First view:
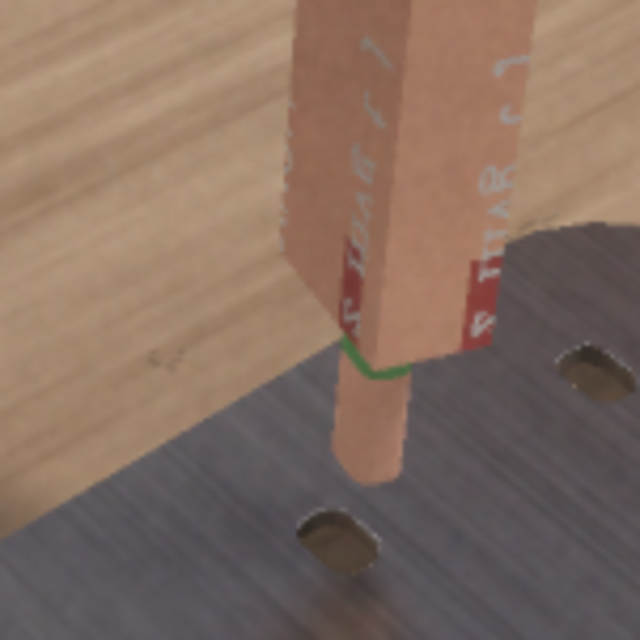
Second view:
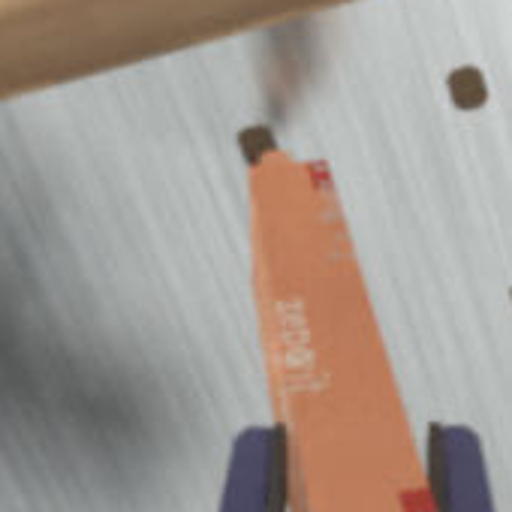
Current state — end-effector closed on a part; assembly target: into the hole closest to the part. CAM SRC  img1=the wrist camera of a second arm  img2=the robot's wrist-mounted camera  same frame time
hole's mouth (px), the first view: (338, 540)
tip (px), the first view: (365, 461)
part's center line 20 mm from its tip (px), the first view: (387, 243)
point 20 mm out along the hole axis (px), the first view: (346, 360)
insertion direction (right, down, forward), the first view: [-0.04, 0.67, 0.74]
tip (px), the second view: (276, 170)
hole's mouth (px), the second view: (258, 147)
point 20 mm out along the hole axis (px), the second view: (255, 234)
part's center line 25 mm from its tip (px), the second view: (298, 264)
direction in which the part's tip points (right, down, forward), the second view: [-0.17, -0.27, 0.95]
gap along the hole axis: 7.2 mm
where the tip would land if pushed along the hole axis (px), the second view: (277, 141)
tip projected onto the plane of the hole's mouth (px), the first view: (362, 522)

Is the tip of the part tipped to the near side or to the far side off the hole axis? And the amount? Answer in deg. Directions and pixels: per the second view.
8° to the far side

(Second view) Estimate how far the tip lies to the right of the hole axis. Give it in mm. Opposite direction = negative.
2.5

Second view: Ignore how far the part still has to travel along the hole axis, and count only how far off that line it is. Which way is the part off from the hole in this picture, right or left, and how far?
Right, 2.5 mm

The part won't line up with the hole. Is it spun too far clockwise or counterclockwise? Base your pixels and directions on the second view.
It's spun 16° too far clockwise.

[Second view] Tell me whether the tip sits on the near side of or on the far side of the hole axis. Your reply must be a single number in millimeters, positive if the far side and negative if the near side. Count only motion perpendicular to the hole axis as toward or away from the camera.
-1.0

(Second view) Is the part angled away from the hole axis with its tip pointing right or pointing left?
left

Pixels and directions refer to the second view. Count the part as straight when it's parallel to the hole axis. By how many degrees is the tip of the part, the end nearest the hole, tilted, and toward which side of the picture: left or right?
6° to the left

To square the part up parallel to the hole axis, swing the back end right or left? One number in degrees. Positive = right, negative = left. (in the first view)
-2
